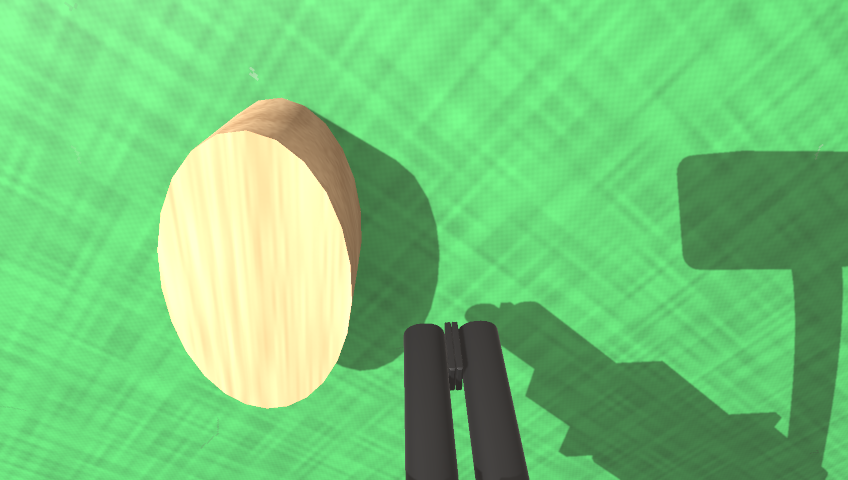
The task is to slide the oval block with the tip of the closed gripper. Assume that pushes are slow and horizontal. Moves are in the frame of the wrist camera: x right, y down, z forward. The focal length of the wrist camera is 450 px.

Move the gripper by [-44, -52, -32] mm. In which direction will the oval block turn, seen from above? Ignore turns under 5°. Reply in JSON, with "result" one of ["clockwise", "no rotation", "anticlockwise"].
{"result": "anticlockwise"}

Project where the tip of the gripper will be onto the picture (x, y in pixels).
[274, 142]
